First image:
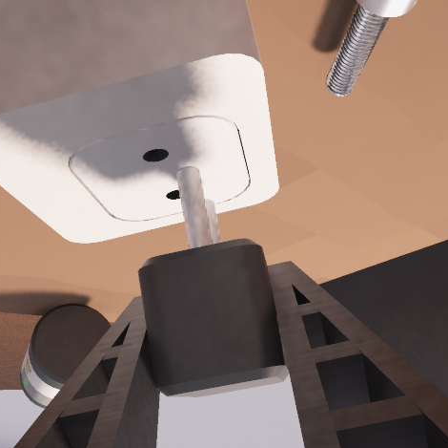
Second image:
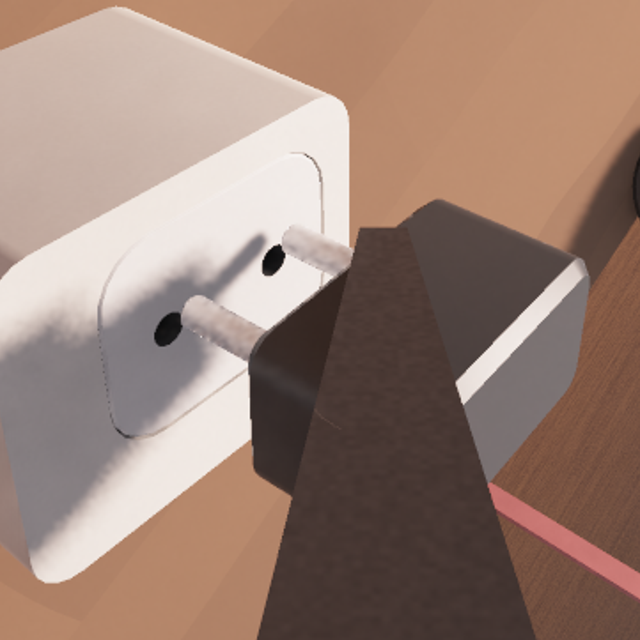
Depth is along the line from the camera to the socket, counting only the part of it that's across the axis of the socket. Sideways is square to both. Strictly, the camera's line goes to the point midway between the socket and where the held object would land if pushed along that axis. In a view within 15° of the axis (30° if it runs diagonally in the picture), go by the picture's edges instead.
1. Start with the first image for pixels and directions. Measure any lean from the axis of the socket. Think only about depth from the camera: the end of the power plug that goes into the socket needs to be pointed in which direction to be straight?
Away from the camera
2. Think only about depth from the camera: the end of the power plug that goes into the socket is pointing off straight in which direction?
Toward the camera
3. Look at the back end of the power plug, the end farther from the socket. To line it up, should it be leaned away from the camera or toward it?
Toward it
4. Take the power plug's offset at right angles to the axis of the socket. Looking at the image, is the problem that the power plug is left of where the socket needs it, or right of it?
It's right of it.
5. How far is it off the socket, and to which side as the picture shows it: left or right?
5 mm to the right
